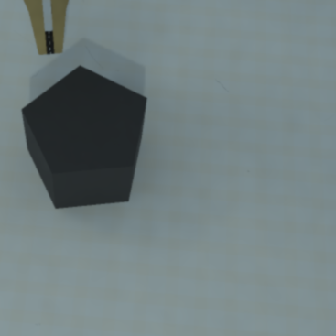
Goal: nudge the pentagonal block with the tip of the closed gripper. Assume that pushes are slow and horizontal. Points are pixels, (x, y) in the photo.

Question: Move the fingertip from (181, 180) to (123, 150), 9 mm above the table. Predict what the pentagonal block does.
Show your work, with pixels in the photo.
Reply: In the photo, it goes mostly left.
The center of mass is at (86, 141). Projected to the push's height, it's at (86, 152).
The push's line passes above the center of mass.
Pushing left, above the center of mass, turns it counterclockwise.
Answer: It slides, and turns counterclockwise by about 15° (seen from above).
